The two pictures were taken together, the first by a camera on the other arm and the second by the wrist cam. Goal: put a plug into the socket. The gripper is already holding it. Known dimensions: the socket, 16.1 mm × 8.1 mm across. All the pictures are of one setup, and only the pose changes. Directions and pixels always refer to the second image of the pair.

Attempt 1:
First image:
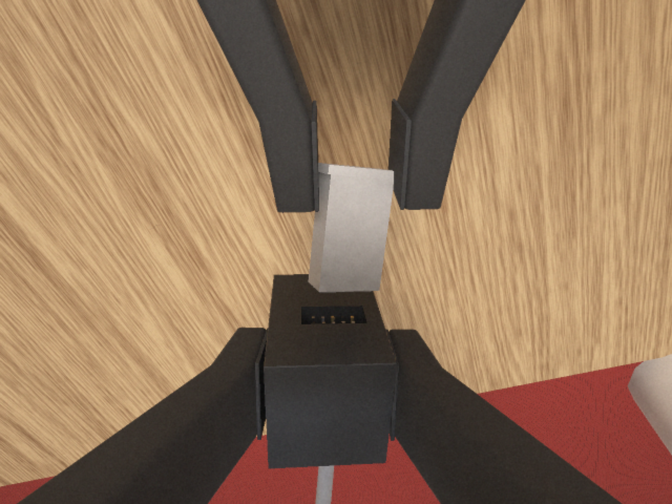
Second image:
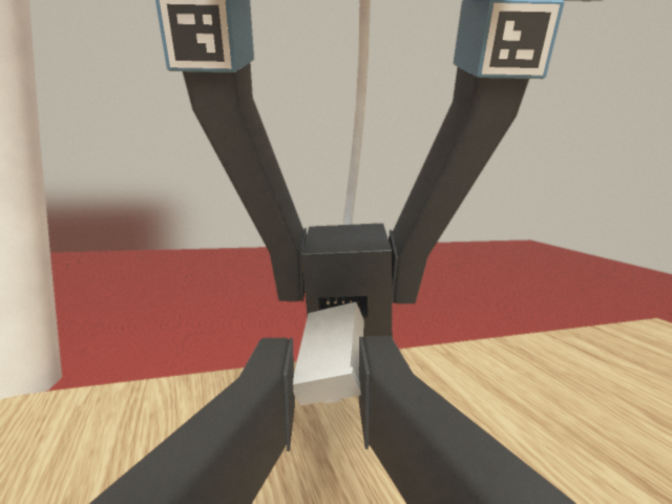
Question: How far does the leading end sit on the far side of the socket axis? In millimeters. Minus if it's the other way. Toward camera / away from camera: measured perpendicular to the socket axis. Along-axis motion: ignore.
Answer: -1.7

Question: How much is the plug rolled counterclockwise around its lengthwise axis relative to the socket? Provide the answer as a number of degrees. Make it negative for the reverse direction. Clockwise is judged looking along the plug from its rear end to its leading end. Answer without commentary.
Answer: 17

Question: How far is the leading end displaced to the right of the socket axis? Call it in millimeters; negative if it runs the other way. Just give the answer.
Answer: -2.2

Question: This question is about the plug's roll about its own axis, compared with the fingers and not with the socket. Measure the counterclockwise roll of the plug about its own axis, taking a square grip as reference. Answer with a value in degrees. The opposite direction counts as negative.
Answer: 21

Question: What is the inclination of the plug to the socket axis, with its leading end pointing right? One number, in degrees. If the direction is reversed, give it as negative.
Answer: 4

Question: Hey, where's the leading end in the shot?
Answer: (336, 316)

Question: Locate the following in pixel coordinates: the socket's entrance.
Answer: (343, 307)

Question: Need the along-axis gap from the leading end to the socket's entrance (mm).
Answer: 9.0 mm

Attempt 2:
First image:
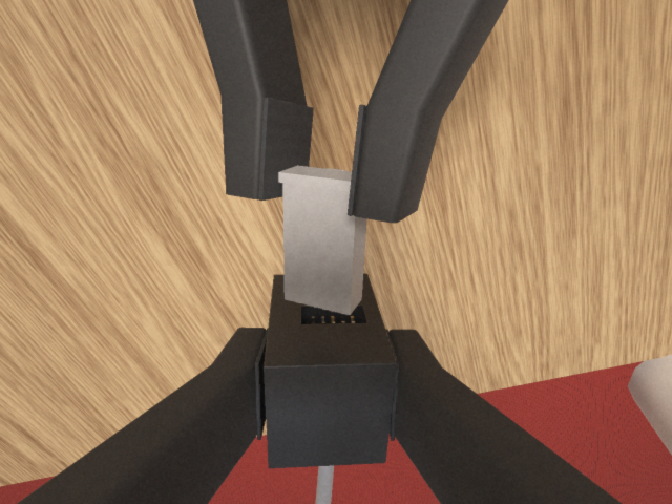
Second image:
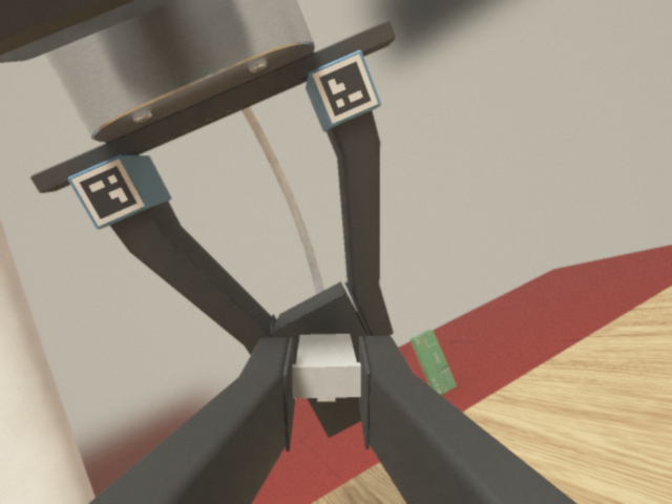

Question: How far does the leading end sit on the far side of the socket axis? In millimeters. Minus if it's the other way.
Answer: -9.8

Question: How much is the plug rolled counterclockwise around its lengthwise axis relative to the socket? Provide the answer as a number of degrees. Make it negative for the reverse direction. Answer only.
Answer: -27

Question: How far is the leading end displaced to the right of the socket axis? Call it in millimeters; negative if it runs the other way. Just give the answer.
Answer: -1.3

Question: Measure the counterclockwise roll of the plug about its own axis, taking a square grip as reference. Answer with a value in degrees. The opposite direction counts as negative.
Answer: 0

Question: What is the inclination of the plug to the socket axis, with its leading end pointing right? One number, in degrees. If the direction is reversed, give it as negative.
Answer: -1

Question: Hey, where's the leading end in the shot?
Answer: (325, 345)

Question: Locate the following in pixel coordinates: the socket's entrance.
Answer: (329, 365)

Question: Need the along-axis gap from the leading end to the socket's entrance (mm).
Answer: 9.8 mm

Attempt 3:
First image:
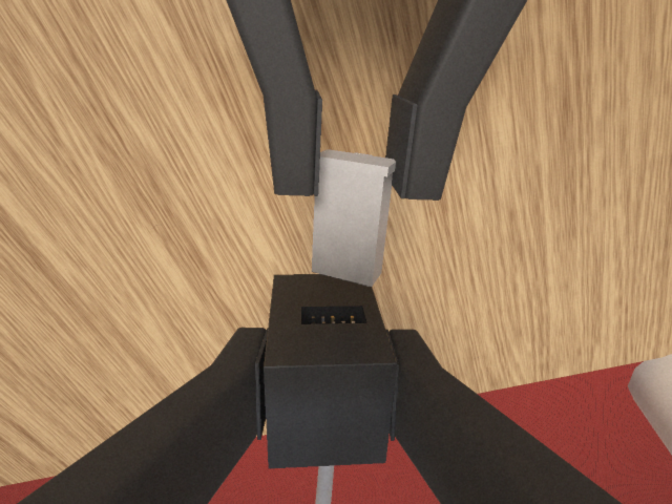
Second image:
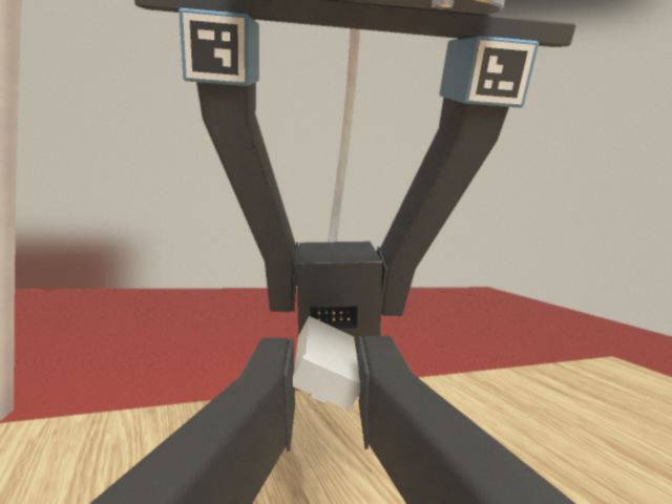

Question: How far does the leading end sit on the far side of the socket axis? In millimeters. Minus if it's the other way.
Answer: 1.2

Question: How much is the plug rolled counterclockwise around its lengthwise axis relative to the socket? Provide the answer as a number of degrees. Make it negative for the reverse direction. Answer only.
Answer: -27

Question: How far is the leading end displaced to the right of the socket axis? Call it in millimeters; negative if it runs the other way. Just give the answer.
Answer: -3.2

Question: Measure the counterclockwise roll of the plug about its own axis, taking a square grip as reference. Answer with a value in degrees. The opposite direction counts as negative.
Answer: -27

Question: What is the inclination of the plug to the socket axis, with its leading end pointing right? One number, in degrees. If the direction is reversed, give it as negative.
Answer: 1

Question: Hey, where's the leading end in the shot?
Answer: (326, 336)

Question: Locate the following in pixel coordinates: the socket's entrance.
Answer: (334, 317)

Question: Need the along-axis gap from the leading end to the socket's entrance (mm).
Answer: 11.0 mm
